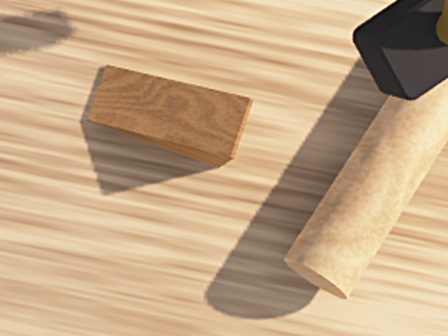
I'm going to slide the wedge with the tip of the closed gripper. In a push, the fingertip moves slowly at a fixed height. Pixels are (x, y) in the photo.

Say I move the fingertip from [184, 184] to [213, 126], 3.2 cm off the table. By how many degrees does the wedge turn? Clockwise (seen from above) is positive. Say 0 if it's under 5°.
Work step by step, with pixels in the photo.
In the photo, it goes mostly up.
The center of mass is at [185, 119]. Projected to the push's height, it's at [190, 114].
The push's line passes right of the center of mass.
Pushing up, right of the center of mass, turns it counterclockwise.
Answer: -30
